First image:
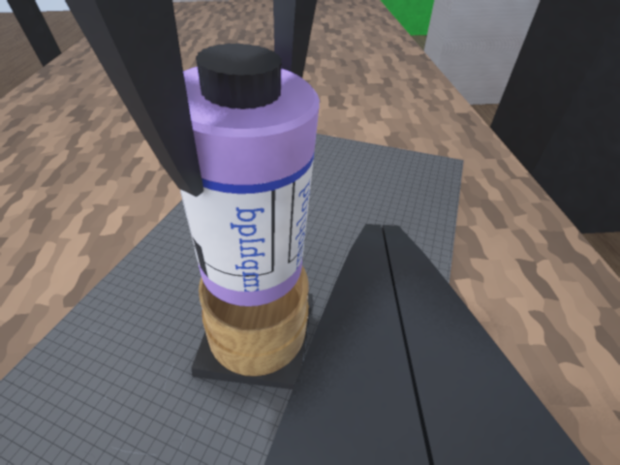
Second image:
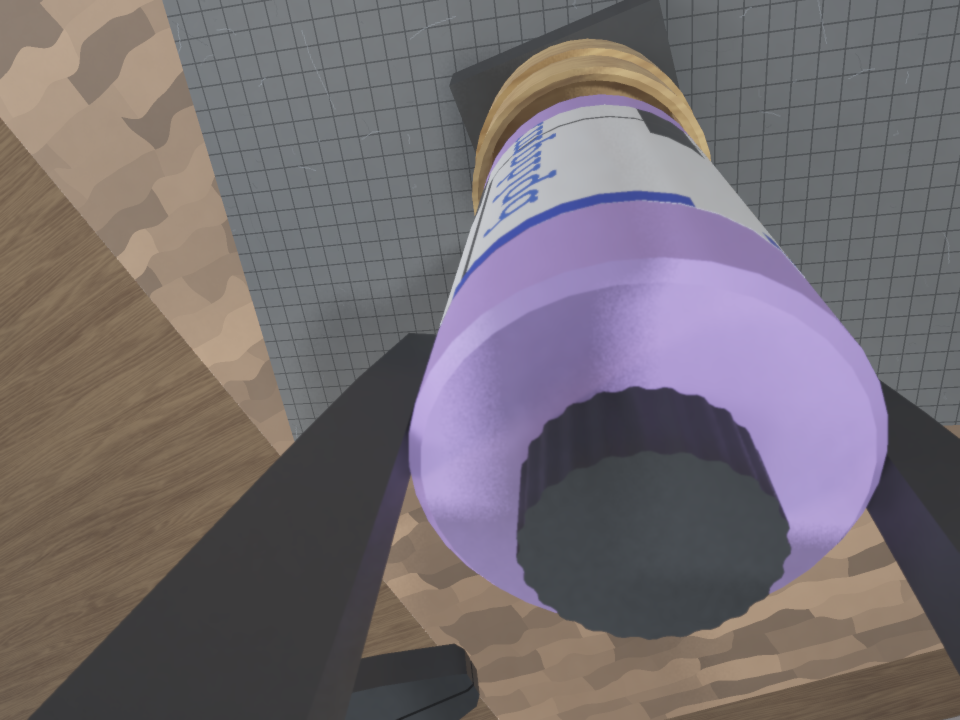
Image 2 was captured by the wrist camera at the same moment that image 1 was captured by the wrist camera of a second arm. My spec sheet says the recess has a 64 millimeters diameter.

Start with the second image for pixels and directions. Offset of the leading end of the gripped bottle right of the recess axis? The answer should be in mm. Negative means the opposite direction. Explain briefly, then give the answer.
Leading end at (593, 212), recess at (589, 195)
Gap along the axis ≈ 19.2 mm
Pushed straight in, it lands at (590, 191)
Its miss has a component of 1.1 px right
Scale that way ≈ 3.39 px/mm
Offset = 1.1 / 3.39 = 0.3 mm
Final answer: 0.3
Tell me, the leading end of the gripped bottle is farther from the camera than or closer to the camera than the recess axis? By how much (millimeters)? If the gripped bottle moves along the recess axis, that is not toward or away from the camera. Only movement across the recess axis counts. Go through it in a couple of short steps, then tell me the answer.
The second image: leading end at (593, 212), recess at (589, 195)
The first image: leading end at (252, 264), recess at (254, 283)
Let g be the gap along the axis, d the offset away from the second image's camera, and s the offset to the right in the second image
s ≈ 0.3 mm
In the second image it looks 4.6 mm out along the axis: 0.3 g + 0.96 d = 4.6
In the first image it looks 11.7 mm out along the axis: 0.58 g - 0.34 d + 0.74 s = 11.7
Solving: g = 19.1 mm, d = -1.2 mm
Final answer: closer, 1.2 mm
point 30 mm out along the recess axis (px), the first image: (253, 254)
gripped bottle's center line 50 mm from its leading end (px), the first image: (248, 204)
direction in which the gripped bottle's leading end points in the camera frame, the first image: [-0.09, 0.69, 0.72]
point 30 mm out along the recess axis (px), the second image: (595, 229)
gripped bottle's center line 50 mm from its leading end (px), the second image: (606, 289)
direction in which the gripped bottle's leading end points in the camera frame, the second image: [0.09, -0.52, 0.85]
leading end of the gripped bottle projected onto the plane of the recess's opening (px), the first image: (253, 282)
